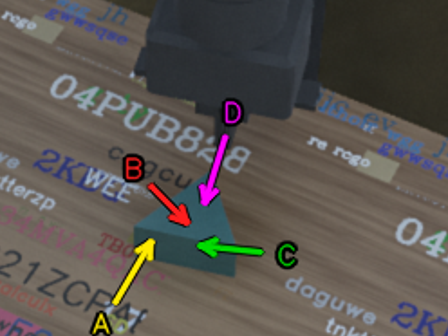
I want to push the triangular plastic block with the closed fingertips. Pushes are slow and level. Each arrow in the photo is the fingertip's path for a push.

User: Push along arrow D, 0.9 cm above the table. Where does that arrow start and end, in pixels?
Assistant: From [225, 137] to [204, 202]

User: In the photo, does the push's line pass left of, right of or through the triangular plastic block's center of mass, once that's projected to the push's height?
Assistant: Through it

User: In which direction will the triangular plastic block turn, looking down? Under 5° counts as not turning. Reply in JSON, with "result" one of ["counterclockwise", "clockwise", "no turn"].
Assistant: {"result": "no turn"}
